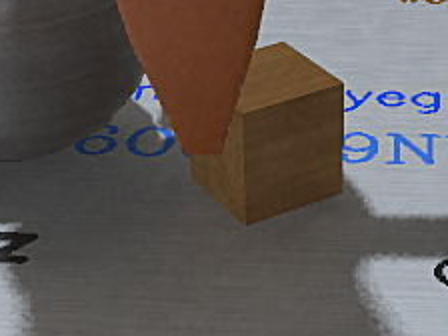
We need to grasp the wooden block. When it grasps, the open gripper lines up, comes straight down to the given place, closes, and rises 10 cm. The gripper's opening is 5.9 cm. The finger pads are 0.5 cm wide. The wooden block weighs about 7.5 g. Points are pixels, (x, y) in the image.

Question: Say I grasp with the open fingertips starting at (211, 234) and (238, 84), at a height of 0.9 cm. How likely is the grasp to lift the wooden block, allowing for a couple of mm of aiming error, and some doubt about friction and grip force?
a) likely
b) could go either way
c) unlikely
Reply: b
